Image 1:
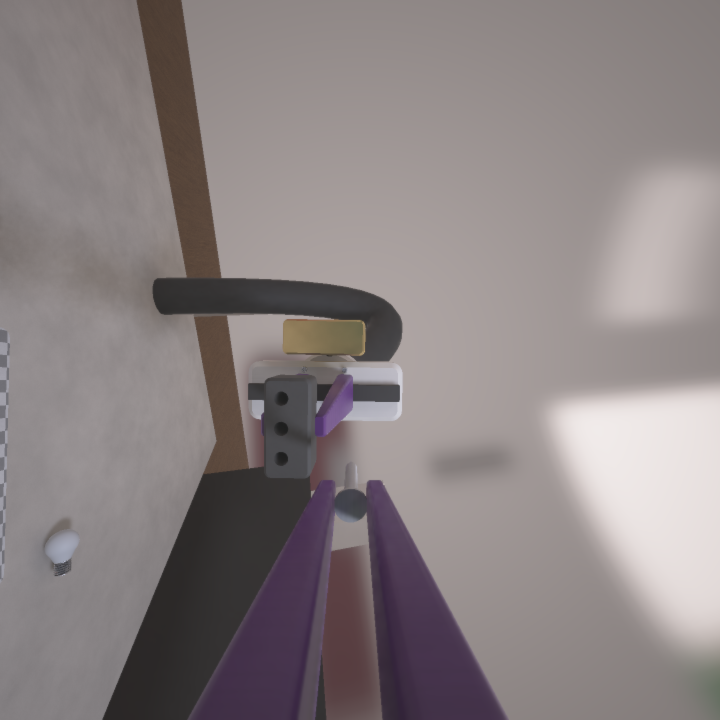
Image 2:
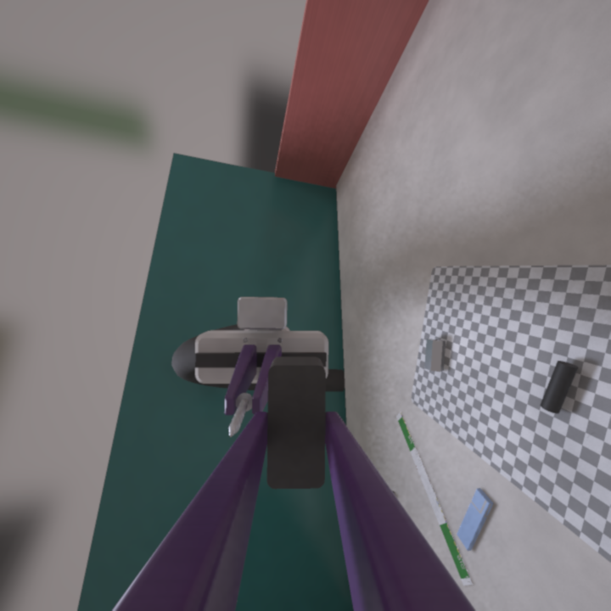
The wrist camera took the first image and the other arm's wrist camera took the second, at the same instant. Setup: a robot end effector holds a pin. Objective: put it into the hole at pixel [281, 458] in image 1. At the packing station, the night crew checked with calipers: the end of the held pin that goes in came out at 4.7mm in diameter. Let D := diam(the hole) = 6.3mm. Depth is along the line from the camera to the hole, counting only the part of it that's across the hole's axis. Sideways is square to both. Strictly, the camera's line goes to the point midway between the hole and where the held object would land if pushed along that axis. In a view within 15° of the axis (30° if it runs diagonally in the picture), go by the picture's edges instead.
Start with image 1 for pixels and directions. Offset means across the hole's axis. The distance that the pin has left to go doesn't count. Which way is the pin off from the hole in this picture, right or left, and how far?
Right, 28.4 mm
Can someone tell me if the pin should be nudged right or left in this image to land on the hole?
It should be nudged left.
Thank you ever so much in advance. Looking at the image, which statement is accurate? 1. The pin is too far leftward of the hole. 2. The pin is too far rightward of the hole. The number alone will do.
2
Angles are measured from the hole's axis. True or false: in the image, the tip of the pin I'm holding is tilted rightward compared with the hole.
False
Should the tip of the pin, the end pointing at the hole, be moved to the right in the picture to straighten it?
Yes
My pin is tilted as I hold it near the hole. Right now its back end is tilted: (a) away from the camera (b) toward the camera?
b
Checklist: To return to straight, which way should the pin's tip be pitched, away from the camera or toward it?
The tip should be pitched 2° toward the camera.
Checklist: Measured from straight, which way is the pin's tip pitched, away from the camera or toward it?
The tip is pitched 2° away from the camera.
